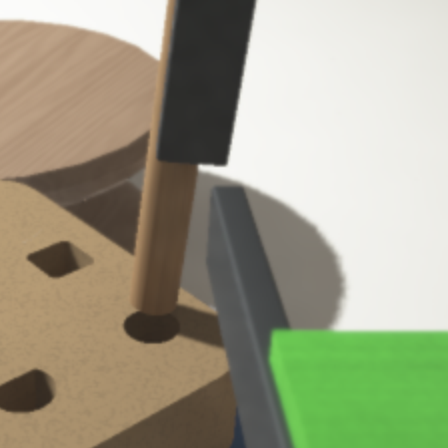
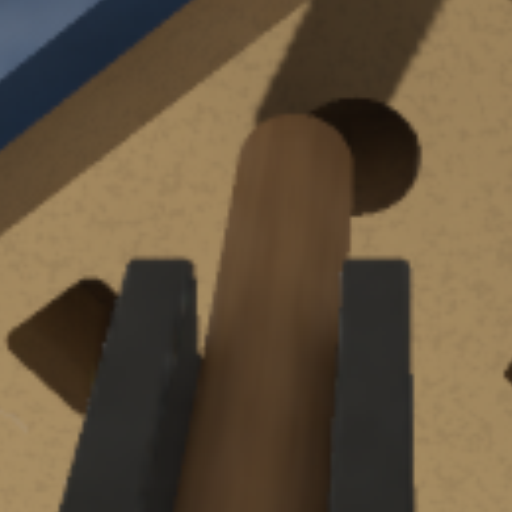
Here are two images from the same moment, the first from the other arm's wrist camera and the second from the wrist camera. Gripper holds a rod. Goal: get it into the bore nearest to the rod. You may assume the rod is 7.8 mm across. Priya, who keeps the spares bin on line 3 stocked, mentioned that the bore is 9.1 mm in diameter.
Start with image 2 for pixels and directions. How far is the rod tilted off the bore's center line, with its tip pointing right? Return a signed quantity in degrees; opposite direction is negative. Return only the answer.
0.7
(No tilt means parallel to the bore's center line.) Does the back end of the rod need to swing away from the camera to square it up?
Yes
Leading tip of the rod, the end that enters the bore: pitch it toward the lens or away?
Toward the lens
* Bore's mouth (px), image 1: (151, 326)
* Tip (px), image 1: (153, 300)
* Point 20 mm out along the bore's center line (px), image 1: (155, 217)
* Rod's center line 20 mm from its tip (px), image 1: (168, 192)
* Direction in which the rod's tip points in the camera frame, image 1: [-0.08, 0.85, 0.52]
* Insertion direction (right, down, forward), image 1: [0.01, 0.85, 0.52]
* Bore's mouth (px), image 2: (355, 157)
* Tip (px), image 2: (295, 168)
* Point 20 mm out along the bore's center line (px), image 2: (351, 313)
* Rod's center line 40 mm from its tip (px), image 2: (259, 480)
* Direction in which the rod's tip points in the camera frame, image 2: [0.00, -0.47, 0.88]
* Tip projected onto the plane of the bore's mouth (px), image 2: (296, 154)
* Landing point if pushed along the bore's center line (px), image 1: (152, 311)
